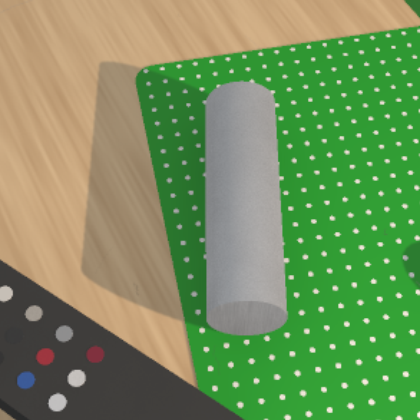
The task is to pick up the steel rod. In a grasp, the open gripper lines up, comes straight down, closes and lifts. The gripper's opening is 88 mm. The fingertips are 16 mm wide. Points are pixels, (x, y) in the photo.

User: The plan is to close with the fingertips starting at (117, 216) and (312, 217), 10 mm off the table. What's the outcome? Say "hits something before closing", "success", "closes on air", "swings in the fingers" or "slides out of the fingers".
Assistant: success
